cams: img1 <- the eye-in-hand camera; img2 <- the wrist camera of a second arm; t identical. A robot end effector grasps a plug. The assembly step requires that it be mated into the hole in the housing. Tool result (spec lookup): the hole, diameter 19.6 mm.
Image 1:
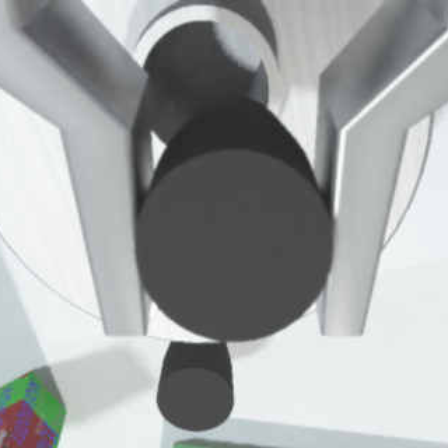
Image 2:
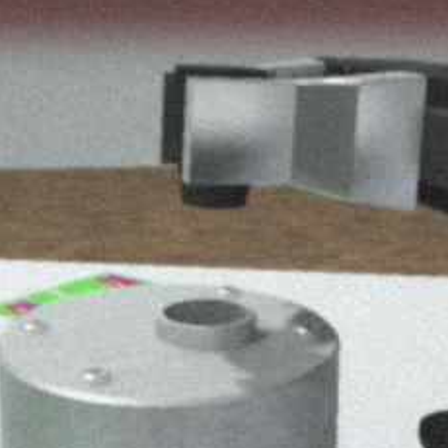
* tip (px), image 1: [233, 156]
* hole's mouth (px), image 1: [204, 94]
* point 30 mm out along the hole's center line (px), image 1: [197, 172]
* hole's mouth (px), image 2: [205, 311]
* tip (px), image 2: [213, 202]
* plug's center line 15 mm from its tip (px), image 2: [217, 134]
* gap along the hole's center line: 26.4 mm
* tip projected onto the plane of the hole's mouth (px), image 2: [213, 317]
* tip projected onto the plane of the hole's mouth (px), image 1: [234, 90]
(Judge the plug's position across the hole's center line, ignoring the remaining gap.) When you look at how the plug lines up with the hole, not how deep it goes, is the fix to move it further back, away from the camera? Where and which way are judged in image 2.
Yes
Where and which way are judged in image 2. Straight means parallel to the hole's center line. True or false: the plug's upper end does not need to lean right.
true
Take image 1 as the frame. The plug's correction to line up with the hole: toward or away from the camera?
Away
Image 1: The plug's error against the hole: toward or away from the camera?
Toward
